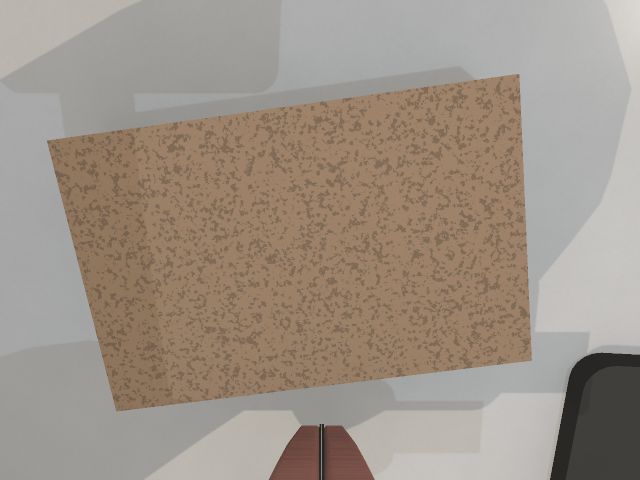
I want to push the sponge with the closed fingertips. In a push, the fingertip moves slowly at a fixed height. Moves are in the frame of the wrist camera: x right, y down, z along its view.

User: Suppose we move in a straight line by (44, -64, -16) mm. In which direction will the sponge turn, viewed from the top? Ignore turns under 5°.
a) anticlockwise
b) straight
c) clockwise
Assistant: a

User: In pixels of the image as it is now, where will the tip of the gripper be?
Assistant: (483, 229)

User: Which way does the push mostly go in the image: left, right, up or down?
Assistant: up

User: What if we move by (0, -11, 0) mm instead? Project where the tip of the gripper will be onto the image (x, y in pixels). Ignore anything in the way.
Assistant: (321, 404)
